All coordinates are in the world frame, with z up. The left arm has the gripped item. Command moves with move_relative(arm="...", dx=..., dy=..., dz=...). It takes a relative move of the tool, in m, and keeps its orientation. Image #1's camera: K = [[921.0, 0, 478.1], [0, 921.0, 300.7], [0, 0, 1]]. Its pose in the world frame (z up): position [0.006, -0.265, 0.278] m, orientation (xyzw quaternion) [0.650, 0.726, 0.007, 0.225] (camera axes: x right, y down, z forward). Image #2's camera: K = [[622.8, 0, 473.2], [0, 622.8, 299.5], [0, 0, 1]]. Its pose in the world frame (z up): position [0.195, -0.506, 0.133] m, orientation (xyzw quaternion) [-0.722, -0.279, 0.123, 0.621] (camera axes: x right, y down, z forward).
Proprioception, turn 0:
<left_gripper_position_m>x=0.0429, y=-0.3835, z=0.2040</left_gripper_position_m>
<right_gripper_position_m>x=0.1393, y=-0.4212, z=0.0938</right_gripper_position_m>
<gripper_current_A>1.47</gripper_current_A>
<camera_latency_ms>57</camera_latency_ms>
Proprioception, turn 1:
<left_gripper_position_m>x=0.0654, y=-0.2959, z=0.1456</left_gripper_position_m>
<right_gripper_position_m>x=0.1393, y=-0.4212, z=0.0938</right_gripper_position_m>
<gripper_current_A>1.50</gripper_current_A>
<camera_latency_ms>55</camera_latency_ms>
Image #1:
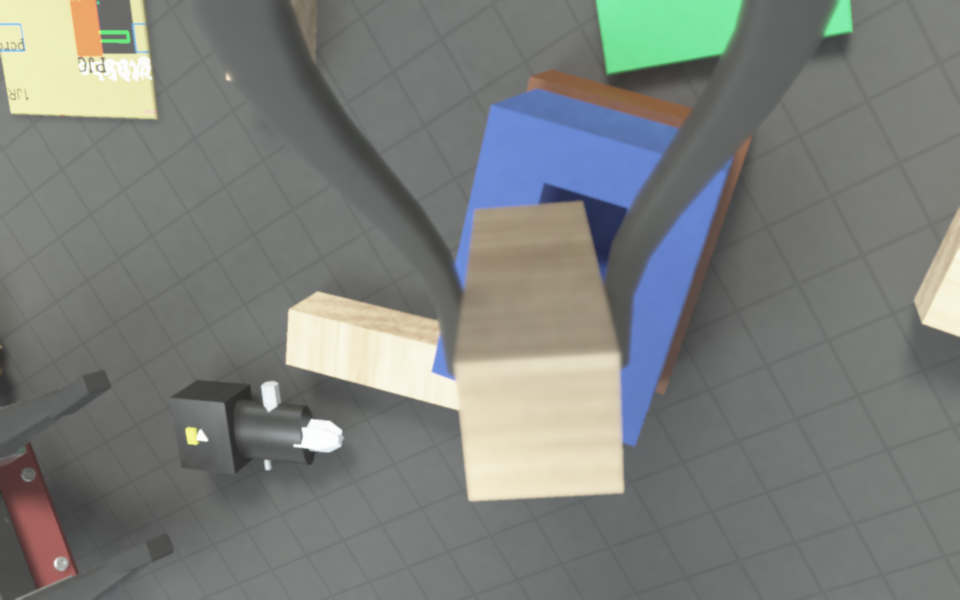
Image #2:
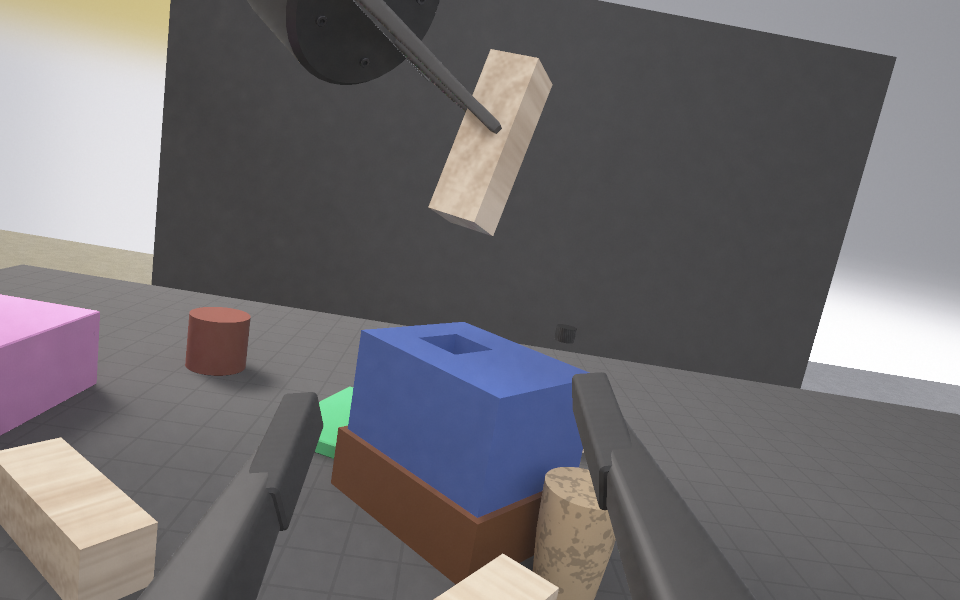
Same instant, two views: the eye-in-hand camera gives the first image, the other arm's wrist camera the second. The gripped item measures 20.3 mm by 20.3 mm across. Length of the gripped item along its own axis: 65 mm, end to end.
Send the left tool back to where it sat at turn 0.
move_relative(arm="left", dx=-0.0225, dy=-0.0876, dz=0.0584)
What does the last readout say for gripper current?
1.50 A
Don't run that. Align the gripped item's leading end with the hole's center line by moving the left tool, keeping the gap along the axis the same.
move_relative(arm="left", dx=0.0080, dy=-0.0017, dz=0.0000)
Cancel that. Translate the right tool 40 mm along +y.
move_relative(arm="right", dx=0.0000, dy=0.0400, dz=0.0000)
